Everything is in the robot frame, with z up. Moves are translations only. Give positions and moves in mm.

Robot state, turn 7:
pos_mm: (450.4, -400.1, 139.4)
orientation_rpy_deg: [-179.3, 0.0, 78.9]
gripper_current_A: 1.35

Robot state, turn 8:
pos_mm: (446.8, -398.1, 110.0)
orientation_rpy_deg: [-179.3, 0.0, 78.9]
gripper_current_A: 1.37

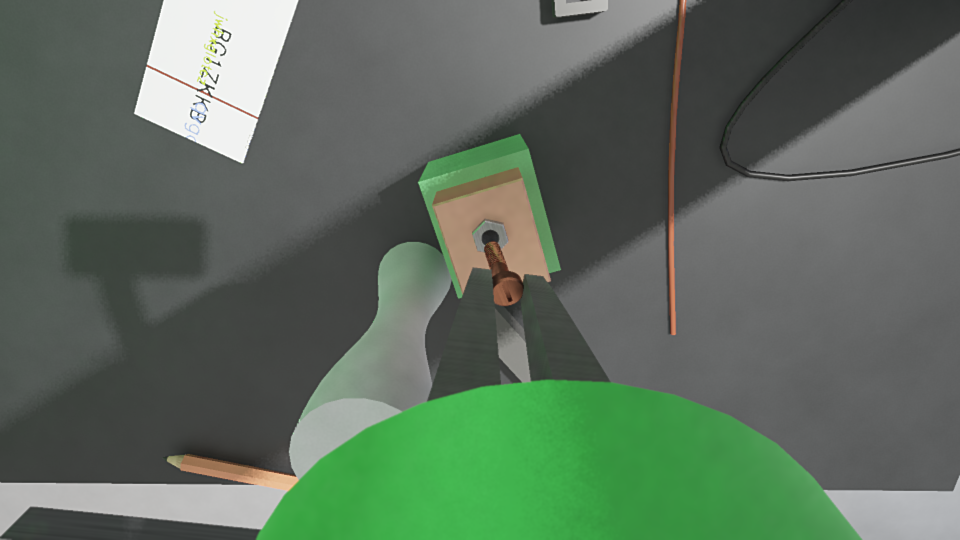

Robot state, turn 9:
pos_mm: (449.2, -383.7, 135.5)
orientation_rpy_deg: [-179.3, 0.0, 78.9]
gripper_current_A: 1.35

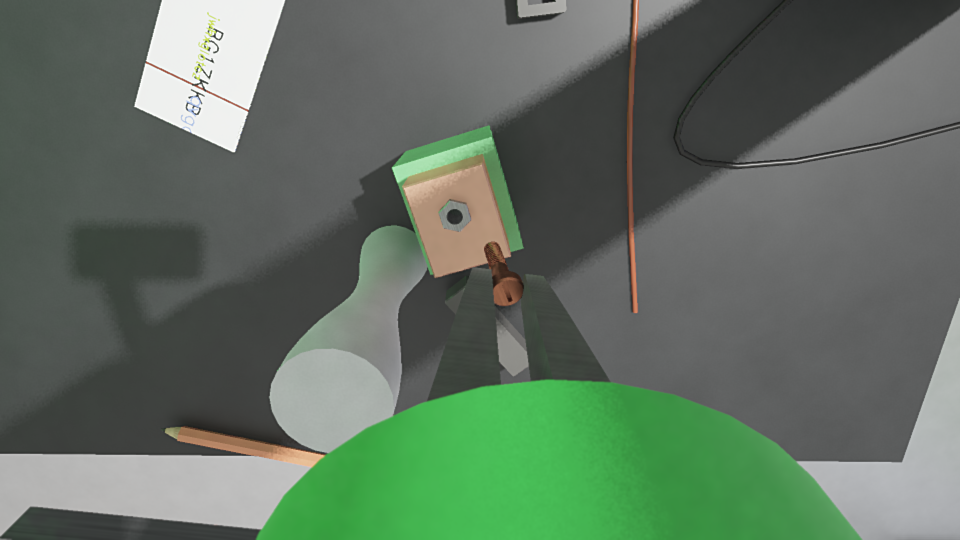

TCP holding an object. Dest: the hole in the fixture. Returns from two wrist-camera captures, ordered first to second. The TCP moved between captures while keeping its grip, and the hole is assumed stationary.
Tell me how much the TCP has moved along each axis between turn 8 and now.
(2.4, 14.4, 25.5)
